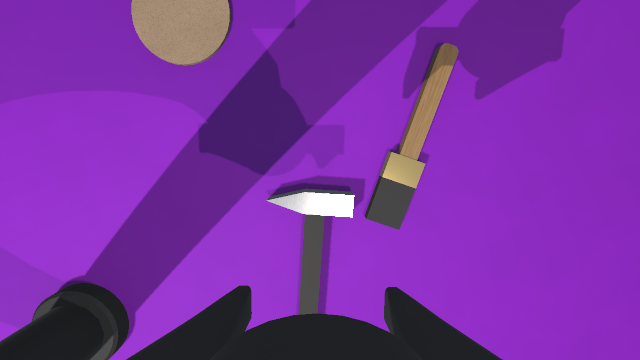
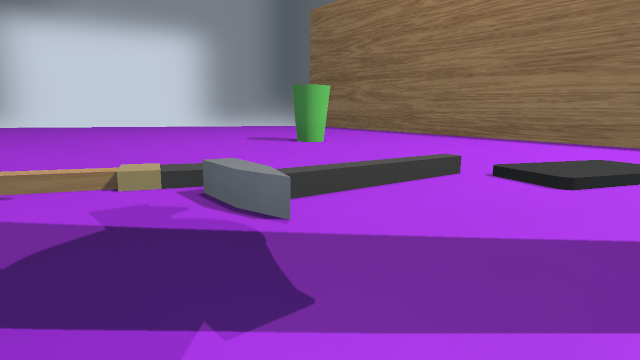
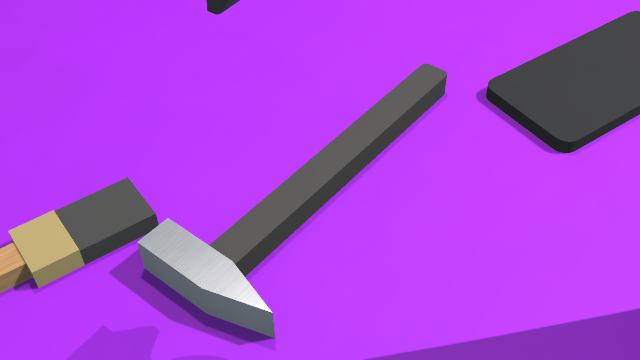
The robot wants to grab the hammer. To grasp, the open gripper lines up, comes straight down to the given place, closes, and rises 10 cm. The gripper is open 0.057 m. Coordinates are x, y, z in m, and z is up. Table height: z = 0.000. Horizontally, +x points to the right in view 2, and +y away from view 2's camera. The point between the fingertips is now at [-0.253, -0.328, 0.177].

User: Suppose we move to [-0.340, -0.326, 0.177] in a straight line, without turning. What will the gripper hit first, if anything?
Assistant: Nothing
